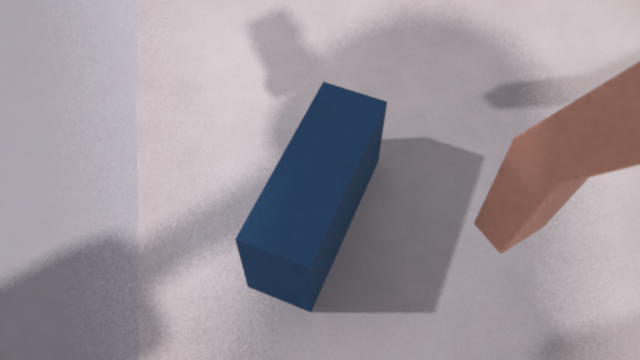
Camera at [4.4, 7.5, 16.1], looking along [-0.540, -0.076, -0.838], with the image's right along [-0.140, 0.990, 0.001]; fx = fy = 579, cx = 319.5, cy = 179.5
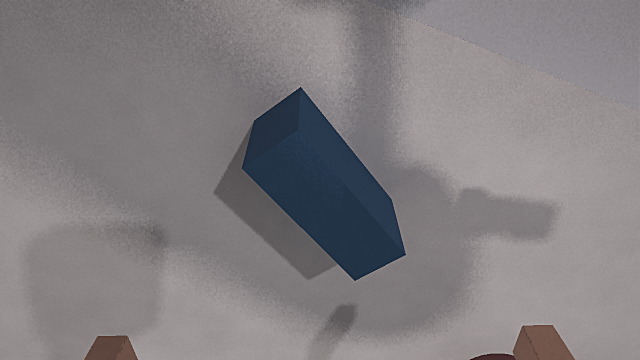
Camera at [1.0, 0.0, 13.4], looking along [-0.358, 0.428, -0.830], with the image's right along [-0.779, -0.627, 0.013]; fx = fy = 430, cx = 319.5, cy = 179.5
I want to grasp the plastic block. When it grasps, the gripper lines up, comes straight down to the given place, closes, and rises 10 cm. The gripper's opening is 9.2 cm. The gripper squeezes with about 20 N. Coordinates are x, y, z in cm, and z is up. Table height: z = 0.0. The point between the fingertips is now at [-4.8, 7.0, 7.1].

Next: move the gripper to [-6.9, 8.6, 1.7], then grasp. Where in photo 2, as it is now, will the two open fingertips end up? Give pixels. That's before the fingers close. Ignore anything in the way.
[213, 266] and [458, 259]

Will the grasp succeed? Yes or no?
No

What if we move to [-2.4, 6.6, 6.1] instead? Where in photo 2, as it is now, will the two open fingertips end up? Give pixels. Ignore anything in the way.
[59, 268] and [451, 258]

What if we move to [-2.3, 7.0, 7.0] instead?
[28, 302] and [445, 292]
